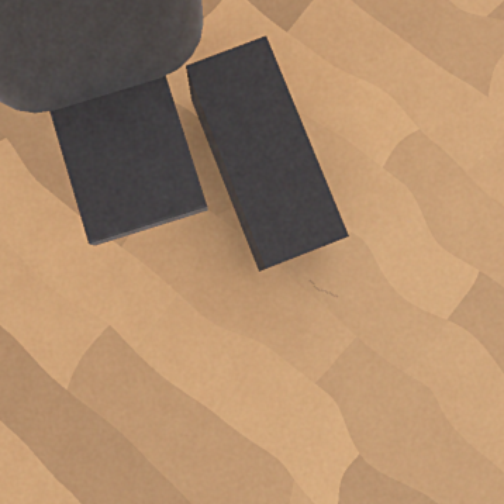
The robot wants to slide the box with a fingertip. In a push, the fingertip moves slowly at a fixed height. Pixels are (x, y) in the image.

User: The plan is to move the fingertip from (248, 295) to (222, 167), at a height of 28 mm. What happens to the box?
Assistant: It slides along with almost no turn.
